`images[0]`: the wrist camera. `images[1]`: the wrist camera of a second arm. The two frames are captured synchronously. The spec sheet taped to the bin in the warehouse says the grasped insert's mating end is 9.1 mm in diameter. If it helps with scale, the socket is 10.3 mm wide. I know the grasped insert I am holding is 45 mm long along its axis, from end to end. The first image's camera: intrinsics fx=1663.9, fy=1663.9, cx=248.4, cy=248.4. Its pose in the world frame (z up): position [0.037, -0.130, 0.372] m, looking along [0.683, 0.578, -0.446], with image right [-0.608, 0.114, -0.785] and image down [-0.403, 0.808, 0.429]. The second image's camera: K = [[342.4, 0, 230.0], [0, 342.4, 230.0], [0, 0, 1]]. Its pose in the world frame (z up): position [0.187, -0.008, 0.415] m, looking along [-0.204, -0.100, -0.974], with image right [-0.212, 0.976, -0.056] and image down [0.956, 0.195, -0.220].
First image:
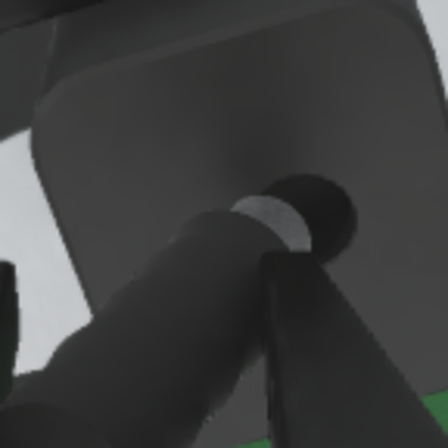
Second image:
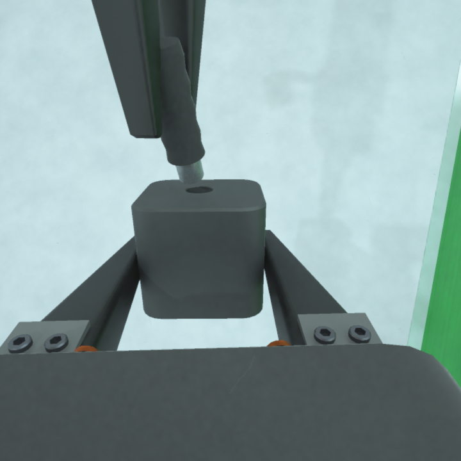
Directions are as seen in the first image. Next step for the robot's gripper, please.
Swing the grasped insert's rear end 23° right and 4° to the far side, pivoting on its tip. Shift the grasped insert 3.6 mm right and 1.6 mm to the far side. Then slide it straight in.

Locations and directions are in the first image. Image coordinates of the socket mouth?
(303, 223)

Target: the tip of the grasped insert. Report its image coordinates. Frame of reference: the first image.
(268, 237)

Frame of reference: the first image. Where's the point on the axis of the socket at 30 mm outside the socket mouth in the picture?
(324, 379)

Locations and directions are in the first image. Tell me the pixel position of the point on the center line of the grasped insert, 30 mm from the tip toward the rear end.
(137, 383)

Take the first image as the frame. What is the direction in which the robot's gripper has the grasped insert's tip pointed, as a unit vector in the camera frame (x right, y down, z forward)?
[0.36, -0.40, 0.84]

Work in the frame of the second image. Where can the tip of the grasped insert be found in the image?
(191, 176)

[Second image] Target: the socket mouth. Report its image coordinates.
(199, 189)

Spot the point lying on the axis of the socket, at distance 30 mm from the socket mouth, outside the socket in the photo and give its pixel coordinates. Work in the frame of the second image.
(195, 105)

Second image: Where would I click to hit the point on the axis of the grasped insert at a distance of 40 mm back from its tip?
(161, 61)

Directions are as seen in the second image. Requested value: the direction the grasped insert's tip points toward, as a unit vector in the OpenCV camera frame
[0.14, 0.71, 0.69]

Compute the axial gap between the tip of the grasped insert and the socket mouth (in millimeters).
5.6 mm

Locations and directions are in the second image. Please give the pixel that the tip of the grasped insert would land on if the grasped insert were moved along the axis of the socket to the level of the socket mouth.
(192, 191)

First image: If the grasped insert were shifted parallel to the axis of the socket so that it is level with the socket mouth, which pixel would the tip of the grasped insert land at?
(266, 212)
